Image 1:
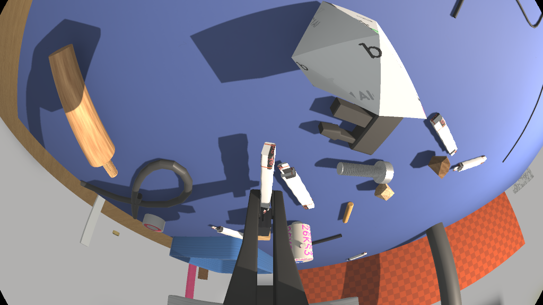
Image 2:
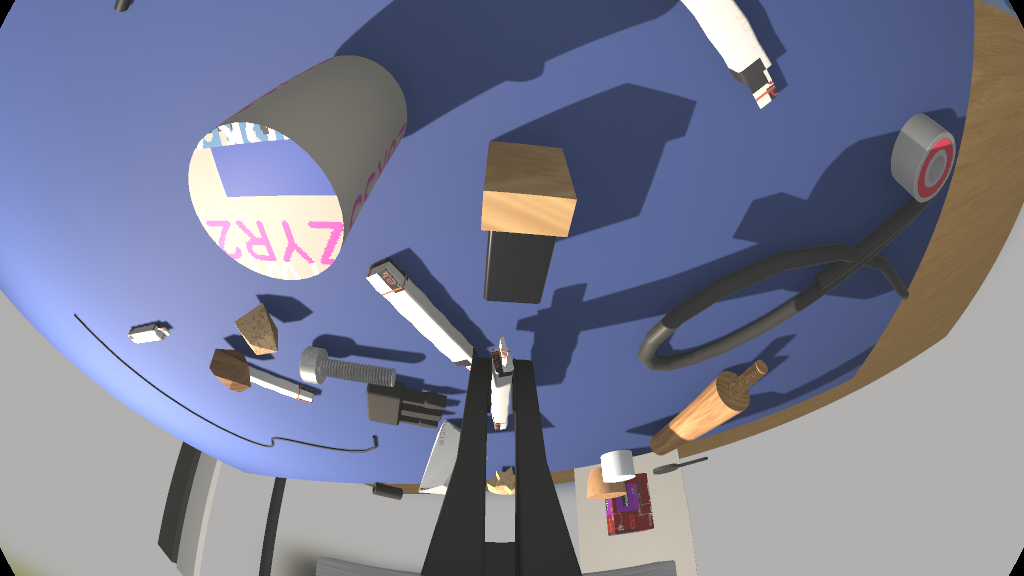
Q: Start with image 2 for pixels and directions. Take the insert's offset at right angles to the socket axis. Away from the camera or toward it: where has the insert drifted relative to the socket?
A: Toward it
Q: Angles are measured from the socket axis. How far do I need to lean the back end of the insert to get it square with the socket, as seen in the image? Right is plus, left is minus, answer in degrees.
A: -3.2°
